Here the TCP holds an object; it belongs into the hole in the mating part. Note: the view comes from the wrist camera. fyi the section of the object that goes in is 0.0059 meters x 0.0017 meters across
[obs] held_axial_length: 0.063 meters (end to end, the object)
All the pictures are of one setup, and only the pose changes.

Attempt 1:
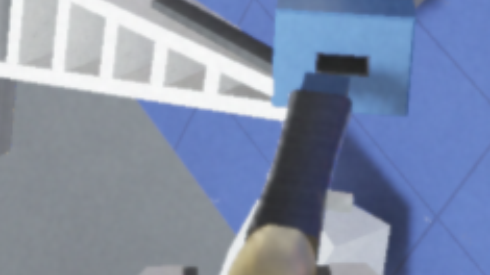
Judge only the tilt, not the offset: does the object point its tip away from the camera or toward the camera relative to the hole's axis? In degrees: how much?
toward, 6°
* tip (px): (327, 79)
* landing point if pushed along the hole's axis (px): (328, 70)
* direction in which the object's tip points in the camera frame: [0.16, -0.36, 0.92]

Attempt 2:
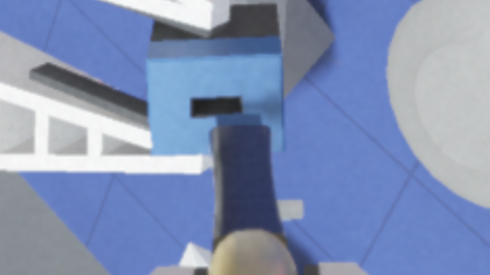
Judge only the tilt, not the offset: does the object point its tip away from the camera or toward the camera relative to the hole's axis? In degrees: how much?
toward, 1°
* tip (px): (238, 119)
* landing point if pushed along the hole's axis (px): (238, 105)
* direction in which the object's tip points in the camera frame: [-0.08, -0.22, 0.97]

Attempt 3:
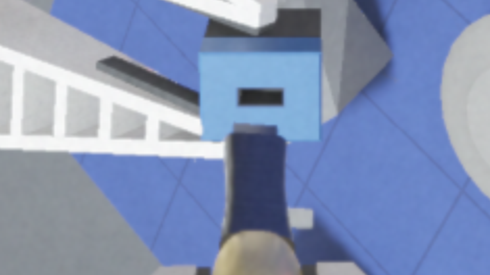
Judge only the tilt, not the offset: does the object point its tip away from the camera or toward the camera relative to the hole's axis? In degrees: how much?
0°
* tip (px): (254, 129)
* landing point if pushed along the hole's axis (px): (262, 71)
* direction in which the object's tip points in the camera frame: [-0.03, -0.19, 0.98]

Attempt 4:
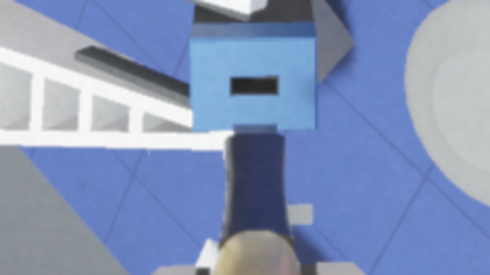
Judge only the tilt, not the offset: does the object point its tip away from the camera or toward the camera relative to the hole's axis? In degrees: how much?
0°
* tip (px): (254, 129)
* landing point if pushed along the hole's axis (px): (254, 85)
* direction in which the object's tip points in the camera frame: [-0.03, -0.19, 0.98]

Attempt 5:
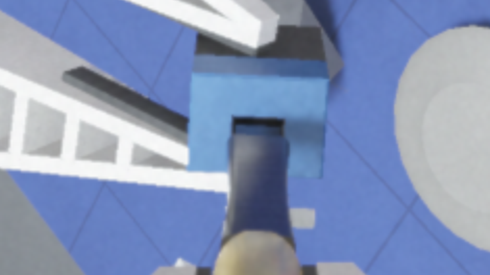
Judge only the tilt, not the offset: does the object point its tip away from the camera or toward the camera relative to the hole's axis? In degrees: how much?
0°
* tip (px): (257, 132)
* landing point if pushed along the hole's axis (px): (257, 127)
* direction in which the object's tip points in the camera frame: [-0.03, -0.18, 0.98]
